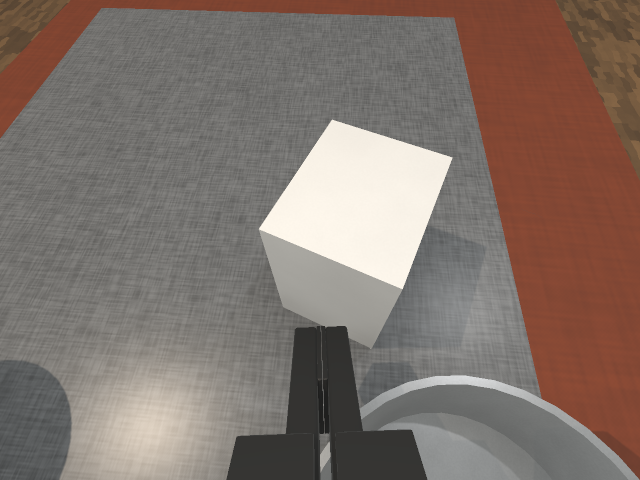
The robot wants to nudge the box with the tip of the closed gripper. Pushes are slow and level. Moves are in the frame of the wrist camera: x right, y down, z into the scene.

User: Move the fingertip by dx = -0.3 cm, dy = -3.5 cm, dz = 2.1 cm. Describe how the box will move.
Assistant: It slides, and turns clockwise by about 10° (seen from above).

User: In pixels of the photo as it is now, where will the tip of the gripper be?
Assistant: (314, 256)

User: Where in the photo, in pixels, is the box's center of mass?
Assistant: (353, 244)

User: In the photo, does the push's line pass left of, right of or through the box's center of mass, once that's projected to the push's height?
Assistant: Left of it
